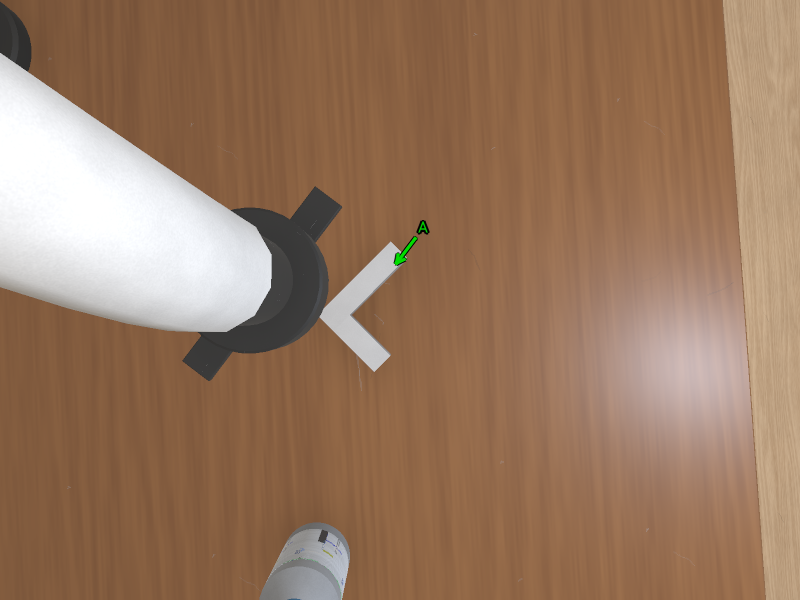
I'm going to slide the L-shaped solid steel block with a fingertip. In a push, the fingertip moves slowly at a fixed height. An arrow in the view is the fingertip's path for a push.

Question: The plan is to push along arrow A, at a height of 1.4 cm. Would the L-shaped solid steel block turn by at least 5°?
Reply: No
